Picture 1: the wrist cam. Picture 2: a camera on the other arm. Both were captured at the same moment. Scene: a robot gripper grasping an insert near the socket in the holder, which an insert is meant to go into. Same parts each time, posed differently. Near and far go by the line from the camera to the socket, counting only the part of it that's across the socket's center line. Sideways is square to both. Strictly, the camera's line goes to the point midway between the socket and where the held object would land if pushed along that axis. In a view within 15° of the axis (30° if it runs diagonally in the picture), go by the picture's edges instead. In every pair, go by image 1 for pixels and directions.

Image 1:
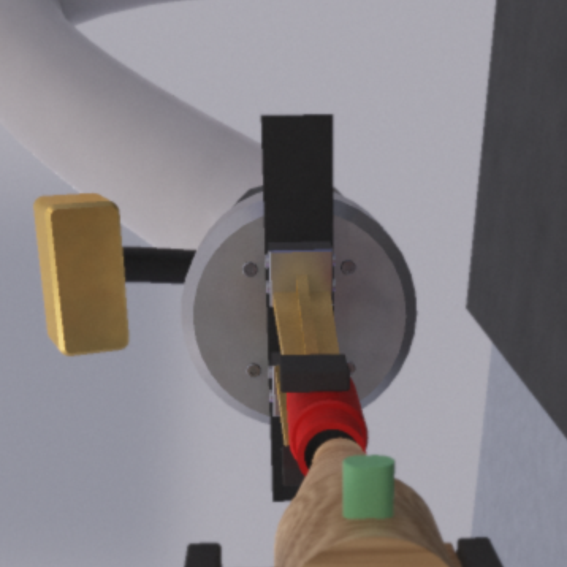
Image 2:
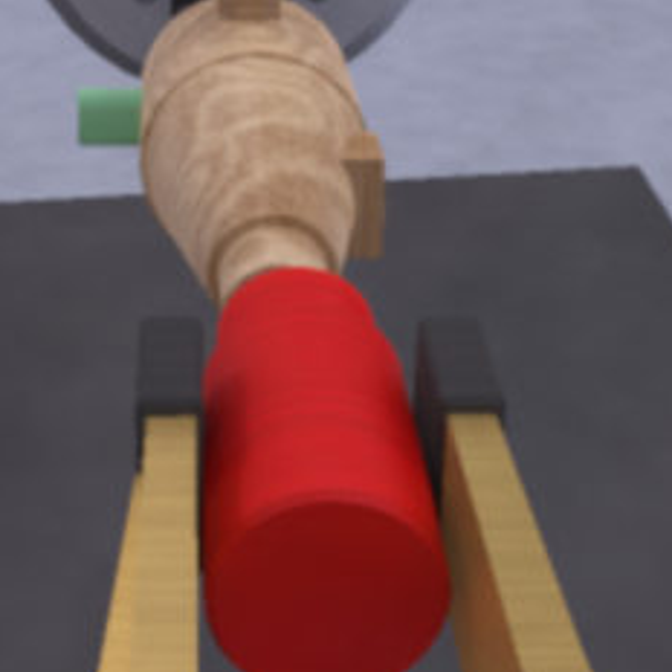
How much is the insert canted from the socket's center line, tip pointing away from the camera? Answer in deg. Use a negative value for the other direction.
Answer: +1
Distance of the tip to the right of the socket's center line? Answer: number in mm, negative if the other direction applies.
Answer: +1.3
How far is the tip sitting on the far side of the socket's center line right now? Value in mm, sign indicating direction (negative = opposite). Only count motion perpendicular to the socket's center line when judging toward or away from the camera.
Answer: -1.0
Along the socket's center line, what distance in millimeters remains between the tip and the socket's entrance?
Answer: 7.6 mm

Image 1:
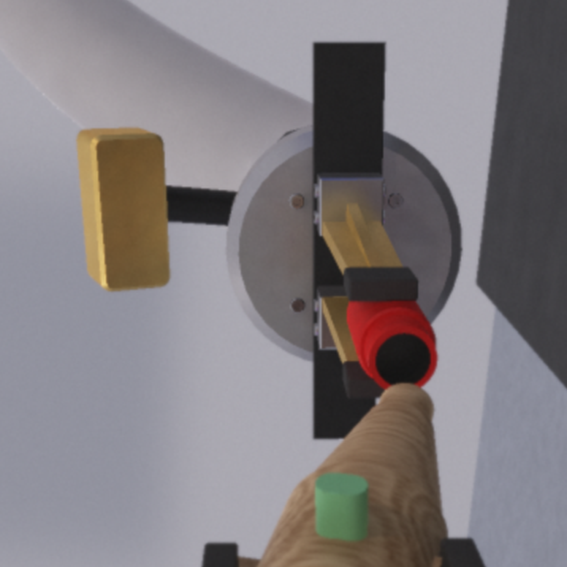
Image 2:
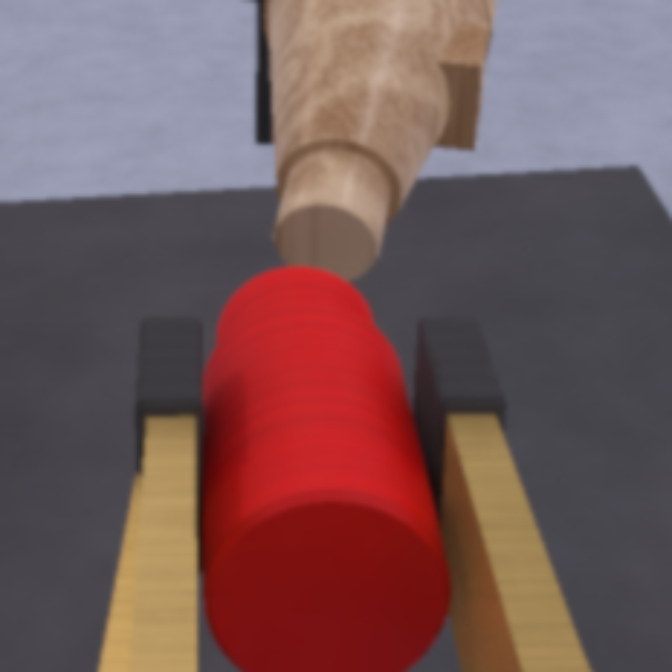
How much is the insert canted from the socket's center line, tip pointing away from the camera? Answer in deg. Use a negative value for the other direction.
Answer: -4
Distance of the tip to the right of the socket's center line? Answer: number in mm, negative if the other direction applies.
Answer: -3.0
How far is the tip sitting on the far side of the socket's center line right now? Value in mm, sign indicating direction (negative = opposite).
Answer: +3.0
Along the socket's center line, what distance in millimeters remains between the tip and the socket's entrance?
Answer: 18.6 mm

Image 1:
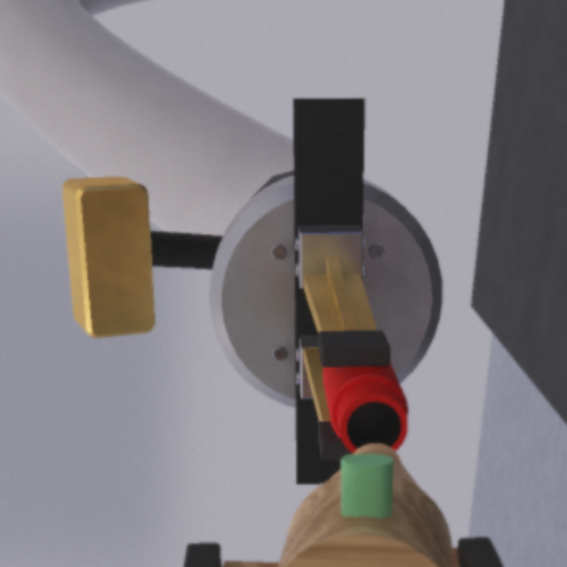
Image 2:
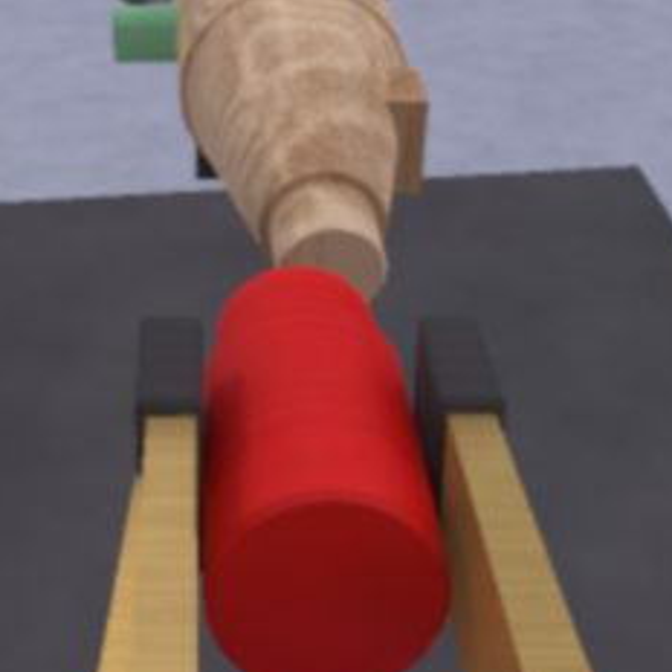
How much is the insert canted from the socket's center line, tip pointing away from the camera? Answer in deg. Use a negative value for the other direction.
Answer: +4
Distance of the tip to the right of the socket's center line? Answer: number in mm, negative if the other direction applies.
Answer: -2.0
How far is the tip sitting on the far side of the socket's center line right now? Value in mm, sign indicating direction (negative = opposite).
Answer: +3.9
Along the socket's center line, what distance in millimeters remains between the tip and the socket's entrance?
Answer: 12.7 mm

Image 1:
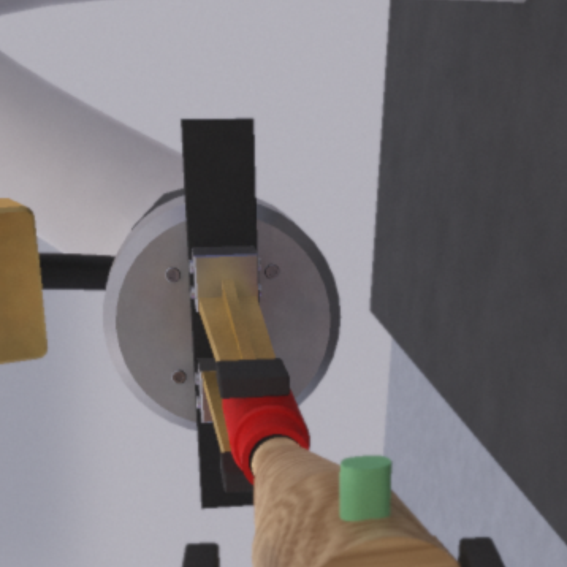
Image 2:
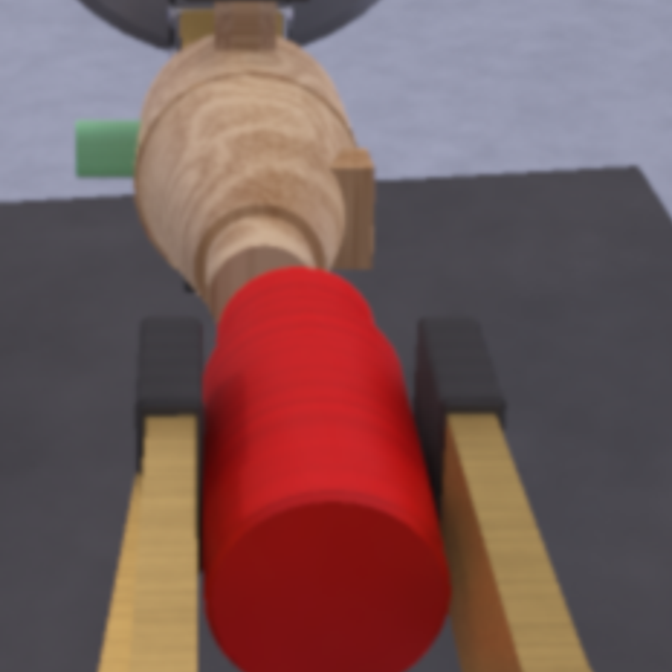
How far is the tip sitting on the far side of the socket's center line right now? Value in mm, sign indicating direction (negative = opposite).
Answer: -2.8
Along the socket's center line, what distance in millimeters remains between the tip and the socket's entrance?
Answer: 8.1 mm

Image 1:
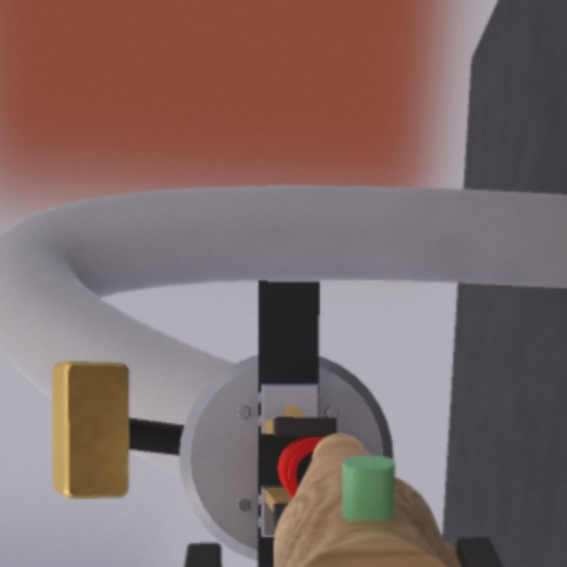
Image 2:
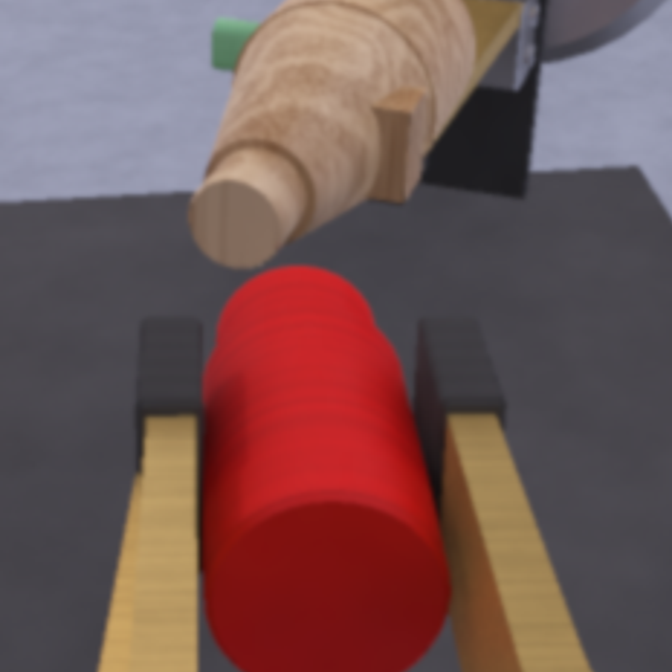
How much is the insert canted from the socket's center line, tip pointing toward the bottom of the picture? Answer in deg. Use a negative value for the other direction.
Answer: -19
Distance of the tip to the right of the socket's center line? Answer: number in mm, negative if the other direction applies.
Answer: +1.4
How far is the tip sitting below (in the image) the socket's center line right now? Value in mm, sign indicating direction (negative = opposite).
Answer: -5.0
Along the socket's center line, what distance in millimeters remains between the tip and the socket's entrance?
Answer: 30.7 mm

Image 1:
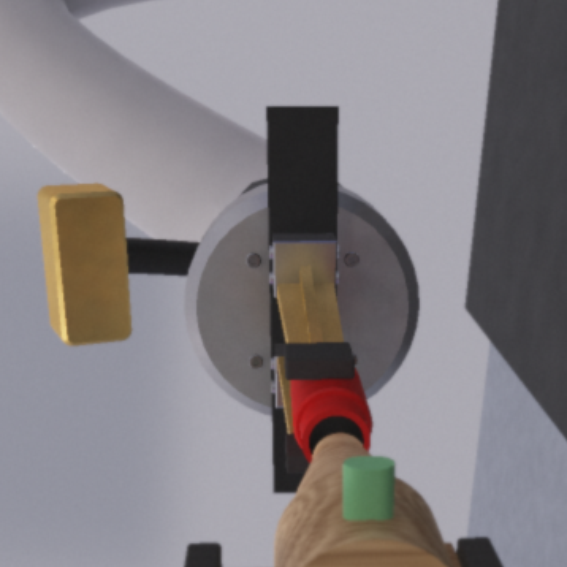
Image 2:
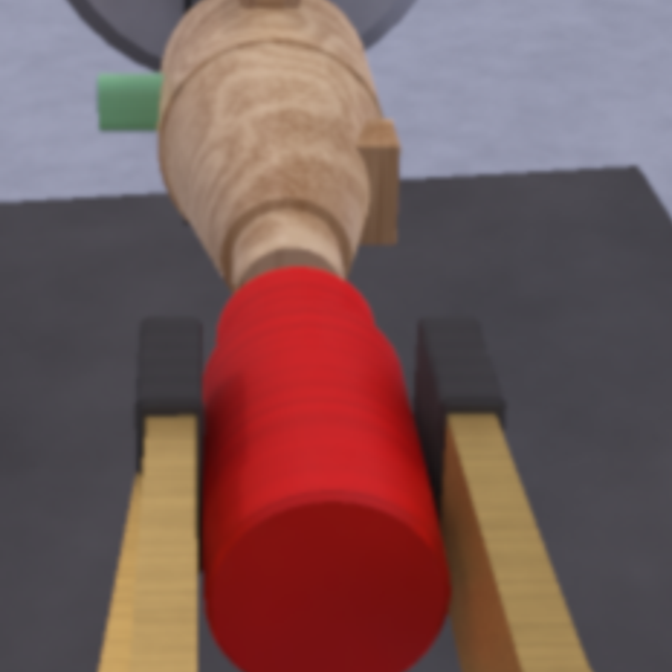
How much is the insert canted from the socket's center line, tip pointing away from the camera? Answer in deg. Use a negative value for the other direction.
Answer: 0
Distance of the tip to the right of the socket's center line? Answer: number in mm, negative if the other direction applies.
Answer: 0.0
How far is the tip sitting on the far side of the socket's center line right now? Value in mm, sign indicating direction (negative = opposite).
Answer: 0.0
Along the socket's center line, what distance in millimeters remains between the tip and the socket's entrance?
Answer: 9.4 mm
